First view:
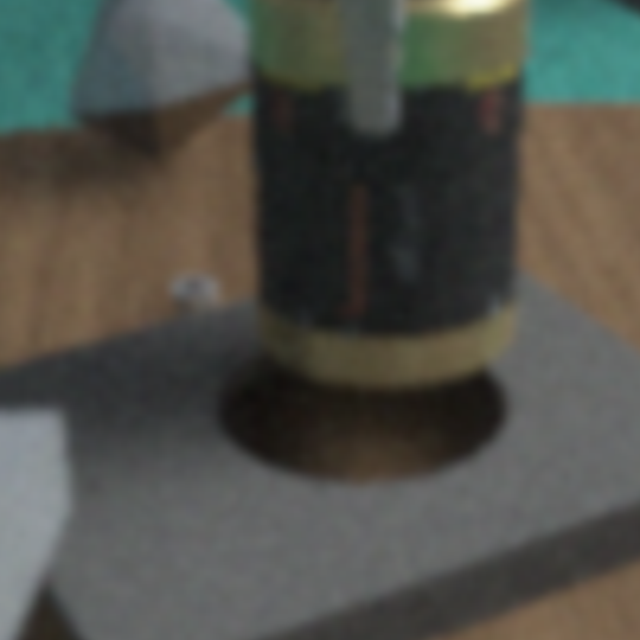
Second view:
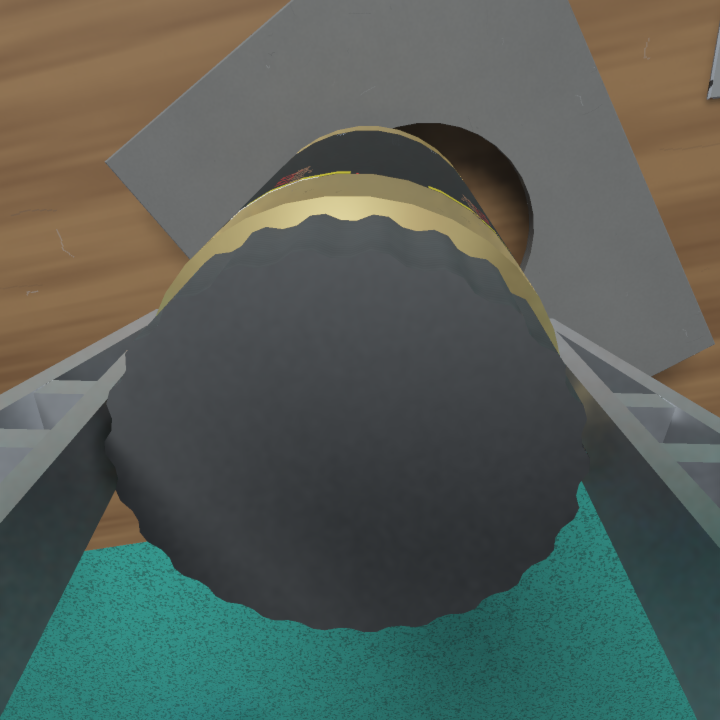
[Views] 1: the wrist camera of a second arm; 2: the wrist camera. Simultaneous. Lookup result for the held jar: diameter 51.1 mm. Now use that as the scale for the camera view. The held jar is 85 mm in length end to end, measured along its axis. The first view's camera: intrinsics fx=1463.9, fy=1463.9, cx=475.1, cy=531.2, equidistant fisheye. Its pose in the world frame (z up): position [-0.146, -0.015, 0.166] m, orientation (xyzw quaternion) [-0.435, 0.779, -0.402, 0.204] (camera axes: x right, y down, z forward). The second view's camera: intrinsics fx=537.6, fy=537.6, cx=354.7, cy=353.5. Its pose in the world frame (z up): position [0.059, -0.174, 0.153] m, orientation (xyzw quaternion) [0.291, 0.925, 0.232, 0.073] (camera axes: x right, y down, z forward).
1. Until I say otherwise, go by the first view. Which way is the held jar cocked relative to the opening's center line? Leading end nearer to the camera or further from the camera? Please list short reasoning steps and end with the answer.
If it were straight, the held jar would be seen about 61° from end-on
It's seen about 64° from end-on
Its tail end leans 64 - 61 = 3° further from the camera, so its leading end points nearer to the camera
=> Nearer

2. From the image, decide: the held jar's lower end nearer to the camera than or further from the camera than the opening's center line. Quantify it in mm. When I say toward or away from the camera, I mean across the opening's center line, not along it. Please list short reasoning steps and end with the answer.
The first view: leading end at (385, 333), opening at (362, 401)
The second view: leading end at (368, 239), opening at (421, 243)
Let g be the gap along the axis, d the offset away from the first view's camera, and s the offset to the right in the first view
s ≈ 4.7 mm
In the first view it looks 13.5 mm out along the axis: 0.85 g + 0.52 d = 13.5
In the second view it looks -11.5 mm across the axis (right is positive): -0.96 d + 0.29 s = -11.5
Solving: g = 7.7 mm, d = 13.4 mm
=> 13.4 mm further

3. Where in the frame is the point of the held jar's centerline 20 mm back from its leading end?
(385, 241)

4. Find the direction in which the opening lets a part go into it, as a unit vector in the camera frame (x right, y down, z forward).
[-0.03, 0.80, 0.59]

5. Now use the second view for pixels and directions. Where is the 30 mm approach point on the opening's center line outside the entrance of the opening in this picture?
(436, 285)

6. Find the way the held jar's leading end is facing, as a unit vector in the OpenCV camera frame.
[0.05, -0.48, 0.88]

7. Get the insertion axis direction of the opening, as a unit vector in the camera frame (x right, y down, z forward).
[0.00, -0.47, 0.88]

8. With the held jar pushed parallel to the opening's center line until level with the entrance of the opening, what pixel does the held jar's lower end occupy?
(367, 230)

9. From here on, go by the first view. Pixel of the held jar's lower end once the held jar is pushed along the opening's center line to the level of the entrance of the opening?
(385, 366)

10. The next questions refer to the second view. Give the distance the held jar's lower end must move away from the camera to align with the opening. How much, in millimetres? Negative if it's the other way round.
6.7

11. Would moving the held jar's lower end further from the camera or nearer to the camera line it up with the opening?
Further
